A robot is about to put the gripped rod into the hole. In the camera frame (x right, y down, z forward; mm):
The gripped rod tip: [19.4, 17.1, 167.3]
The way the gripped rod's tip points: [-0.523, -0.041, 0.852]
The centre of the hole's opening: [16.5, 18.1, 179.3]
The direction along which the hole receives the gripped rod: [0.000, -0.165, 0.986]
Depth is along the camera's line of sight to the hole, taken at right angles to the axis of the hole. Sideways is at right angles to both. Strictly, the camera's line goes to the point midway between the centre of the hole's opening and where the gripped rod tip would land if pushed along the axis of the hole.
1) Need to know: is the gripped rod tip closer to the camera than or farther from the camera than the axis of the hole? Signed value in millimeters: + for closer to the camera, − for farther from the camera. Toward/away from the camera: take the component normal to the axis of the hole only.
1.7
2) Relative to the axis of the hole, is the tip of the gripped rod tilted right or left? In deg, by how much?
Left, 32°
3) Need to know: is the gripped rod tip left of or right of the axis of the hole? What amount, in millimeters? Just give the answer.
Right, 3.7 mm
